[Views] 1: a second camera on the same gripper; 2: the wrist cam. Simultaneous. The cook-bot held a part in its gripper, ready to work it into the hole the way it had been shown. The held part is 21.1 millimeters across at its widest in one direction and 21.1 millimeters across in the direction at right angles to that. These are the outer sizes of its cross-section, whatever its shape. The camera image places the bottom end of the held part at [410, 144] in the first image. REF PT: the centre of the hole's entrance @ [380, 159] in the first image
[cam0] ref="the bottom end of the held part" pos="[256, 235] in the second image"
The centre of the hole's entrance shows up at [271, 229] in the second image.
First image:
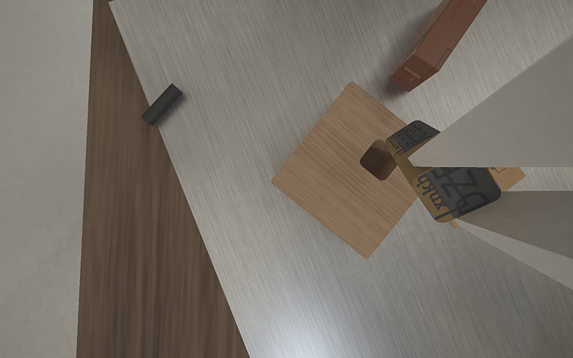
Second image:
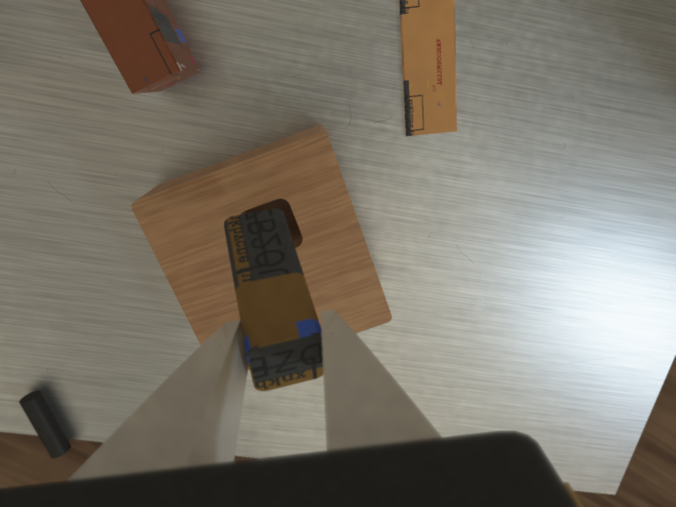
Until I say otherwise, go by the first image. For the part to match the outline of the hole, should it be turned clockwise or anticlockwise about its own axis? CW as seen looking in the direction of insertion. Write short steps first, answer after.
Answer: Across its tip, its midline runs from [393, 155] to [428, 133]
Matched to the hole, that would run from [396, 158] to [425, 130]
So it's rolled about 14° clockwise
Answer: Anticlockwise

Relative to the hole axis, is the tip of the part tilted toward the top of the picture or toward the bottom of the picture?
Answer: Up

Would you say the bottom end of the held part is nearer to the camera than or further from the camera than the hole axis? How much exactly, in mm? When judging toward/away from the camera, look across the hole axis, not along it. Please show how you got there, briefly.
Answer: The first image: tip at [410, 144], hole at [380, 159]
The second image: tip at [256, 235], hole at [271, 229]
Let g be the gap along the axis, d the offset away from the first image's camera, and s the offset downward in the first image
s ≈ -4.6 mm
In the first image it looks 16.3 mm out along the axis: 0.38 g + 0.93 d + 0.03 s = 16.3
In the second image it looks 3.1 mm out along the axis: 0.28 g - 0.96 d + 0.05 s = 3.1
Solving: g = 30.2 mm, d = 5.3 mm
Answer: 5.3 mm further

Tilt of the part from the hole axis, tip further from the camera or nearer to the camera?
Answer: Further

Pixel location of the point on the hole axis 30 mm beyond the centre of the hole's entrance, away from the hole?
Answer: [402, 155]

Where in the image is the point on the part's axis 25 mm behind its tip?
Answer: [424, 159]

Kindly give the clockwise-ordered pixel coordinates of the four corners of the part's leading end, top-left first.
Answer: [383, 141], [418, 118], [438, 148], [402, 169]

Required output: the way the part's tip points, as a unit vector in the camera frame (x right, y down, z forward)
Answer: [0.21, -0.39, 0.90]

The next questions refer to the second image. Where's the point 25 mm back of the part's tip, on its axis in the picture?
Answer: [268, 283]

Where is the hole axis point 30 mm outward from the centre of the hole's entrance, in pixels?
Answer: [265, 252]

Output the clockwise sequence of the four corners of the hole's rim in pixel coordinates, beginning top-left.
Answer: [235, 214], [286, 195], [305, 244], [256, 261]

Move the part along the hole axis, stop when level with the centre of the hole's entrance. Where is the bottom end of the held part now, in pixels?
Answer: [263, 213]

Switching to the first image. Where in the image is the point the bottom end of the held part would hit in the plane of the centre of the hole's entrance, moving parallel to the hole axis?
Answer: [386, 151]
